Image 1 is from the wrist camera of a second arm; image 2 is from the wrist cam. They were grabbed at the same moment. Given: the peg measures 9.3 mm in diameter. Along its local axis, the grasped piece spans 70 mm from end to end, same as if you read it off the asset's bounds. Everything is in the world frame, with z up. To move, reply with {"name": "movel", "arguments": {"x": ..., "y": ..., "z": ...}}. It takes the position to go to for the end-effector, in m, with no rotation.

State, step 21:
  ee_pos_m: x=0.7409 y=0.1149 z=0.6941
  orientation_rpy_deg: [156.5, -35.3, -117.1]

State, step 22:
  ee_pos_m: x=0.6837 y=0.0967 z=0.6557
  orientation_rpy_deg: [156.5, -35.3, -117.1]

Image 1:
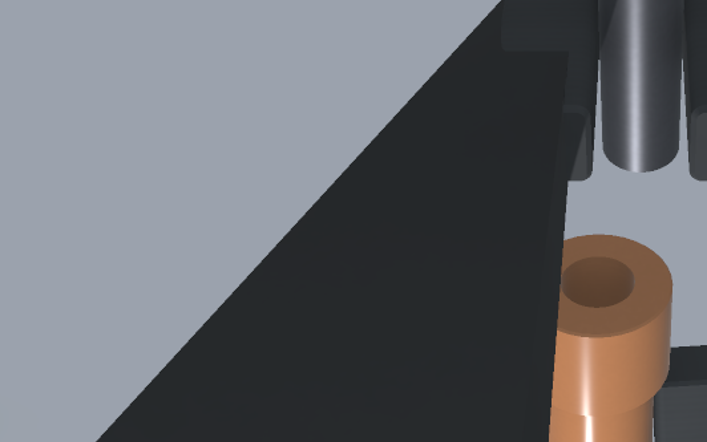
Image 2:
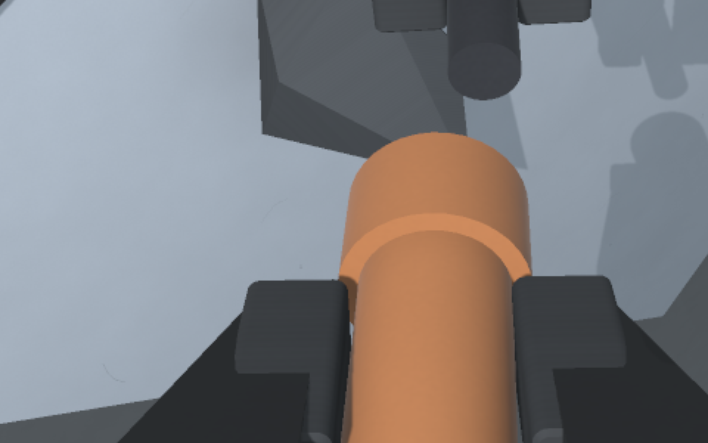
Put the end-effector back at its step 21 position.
{"name": "movel", "arguments": {"x": 0.7409, "y": 0.1149, "z": 0.6941}}
